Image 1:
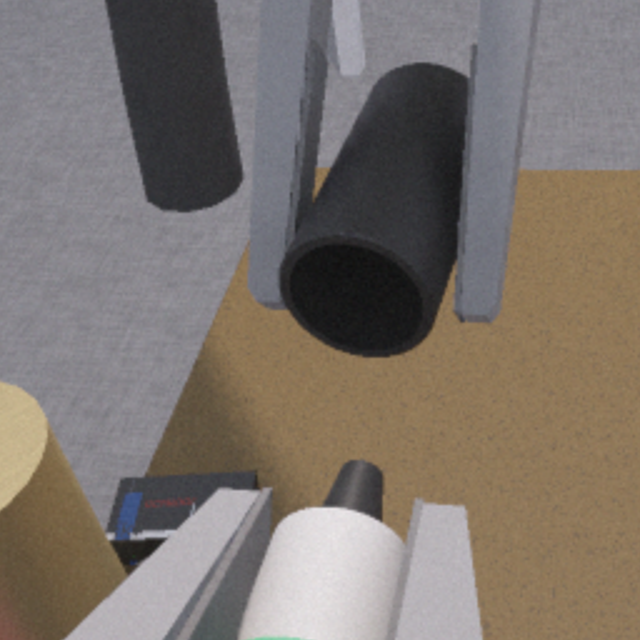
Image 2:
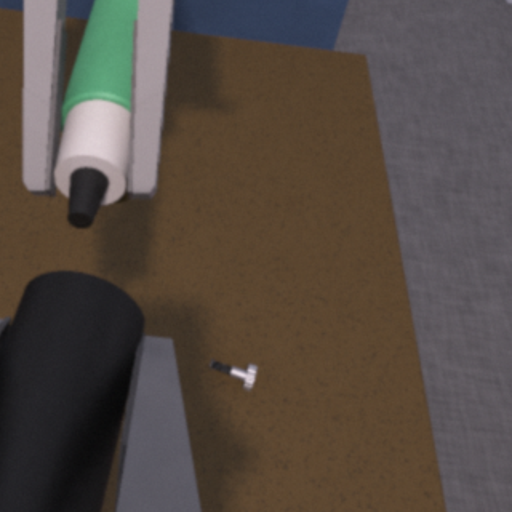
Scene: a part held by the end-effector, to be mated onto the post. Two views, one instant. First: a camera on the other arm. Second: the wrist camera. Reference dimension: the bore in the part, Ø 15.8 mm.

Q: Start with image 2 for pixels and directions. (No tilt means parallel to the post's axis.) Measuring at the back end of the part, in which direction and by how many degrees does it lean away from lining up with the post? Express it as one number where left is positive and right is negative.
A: +5°

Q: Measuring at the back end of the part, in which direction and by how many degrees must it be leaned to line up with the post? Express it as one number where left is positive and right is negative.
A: -5°

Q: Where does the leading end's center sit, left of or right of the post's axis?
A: Right

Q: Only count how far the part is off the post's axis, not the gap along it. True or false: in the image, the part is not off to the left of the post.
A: True

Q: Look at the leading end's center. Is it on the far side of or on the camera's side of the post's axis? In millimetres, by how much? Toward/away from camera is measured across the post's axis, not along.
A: Camera's side, 5.5 mm

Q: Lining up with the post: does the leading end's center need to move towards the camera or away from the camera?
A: Away

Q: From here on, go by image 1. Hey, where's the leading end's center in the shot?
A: (355, 298)

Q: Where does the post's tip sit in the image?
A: (362, 474)

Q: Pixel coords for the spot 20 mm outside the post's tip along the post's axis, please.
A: (397, 333)

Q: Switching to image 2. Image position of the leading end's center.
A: (83, 309)

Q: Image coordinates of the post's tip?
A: (79, 220)

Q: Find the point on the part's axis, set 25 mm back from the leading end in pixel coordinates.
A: (29, 484)

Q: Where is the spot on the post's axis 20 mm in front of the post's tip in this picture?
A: (54, 323)

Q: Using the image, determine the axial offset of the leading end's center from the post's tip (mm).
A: 20.0 mm

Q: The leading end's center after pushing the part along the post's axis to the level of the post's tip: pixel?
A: (106, 205)

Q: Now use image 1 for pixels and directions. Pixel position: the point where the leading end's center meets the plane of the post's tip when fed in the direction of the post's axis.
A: (313, 437)

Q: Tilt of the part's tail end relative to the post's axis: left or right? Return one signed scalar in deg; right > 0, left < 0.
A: 5

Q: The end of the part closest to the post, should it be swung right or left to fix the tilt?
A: It should be swung right.
